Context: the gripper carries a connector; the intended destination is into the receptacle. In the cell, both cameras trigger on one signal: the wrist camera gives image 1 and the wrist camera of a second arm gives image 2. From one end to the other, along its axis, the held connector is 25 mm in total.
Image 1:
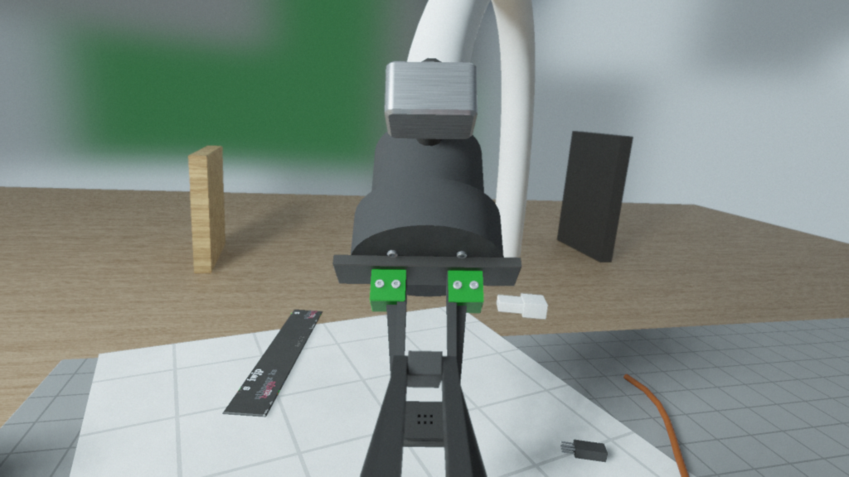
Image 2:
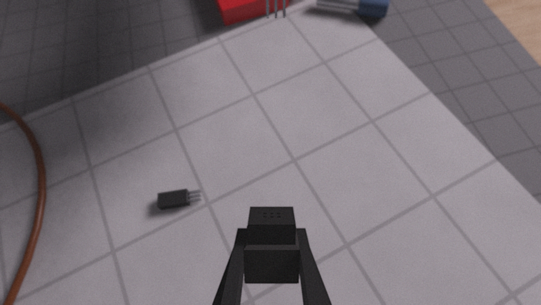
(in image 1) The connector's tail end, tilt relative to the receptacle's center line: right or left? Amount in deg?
1.3° right
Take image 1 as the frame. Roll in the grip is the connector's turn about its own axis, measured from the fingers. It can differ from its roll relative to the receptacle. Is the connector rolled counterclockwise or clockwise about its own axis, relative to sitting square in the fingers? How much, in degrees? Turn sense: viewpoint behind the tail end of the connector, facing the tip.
0.0°
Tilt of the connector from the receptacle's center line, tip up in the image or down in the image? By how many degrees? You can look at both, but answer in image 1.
1.4° up
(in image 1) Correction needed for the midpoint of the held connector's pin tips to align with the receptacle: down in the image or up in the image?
down
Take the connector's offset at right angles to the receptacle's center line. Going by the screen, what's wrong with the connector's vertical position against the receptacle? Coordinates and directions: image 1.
It's high
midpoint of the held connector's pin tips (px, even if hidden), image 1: (422, 381)
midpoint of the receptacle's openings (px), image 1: (425, 419)
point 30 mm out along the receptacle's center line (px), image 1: (426, 407)
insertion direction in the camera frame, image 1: [-0.01, 0.47, 0.88]
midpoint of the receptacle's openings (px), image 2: (271, 214)
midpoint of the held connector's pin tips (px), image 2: (276, 17)
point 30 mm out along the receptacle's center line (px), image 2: (271, 135)
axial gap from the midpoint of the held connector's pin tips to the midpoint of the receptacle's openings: 67.6 mm
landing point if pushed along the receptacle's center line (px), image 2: (275, 216)
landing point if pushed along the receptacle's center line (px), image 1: (422, 416)
